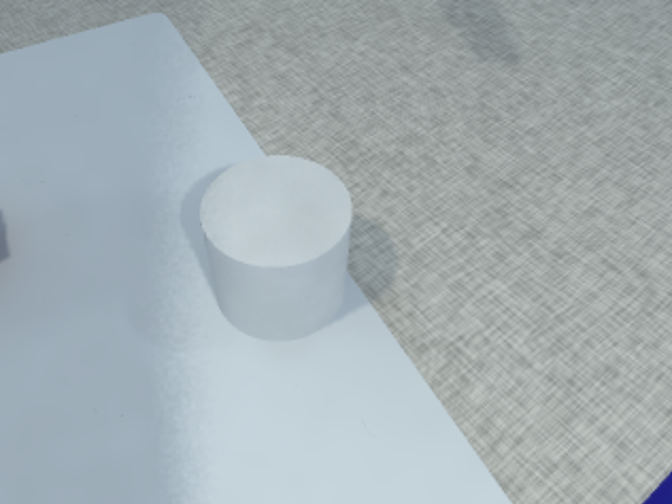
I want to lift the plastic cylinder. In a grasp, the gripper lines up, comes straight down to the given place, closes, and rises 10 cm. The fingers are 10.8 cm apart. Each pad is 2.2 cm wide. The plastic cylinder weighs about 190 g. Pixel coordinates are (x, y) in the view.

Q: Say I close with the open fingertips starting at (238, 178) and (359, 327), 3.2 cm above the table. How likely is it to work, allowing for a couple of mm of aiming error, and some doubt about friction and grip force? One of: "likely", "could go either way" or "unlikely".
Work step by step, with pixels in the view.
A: Way in: clear.
The fingers overlap it by 2.7 cm from their tips.
Width at the pads: 6.6 cm
Once gripped, the pads press on it head-on.
Weight: about 190 g
Center of mass: (278, 249), 0.6 cm horizontally from the middle of where it's gripped
The pads can hold that.
Answer: likely
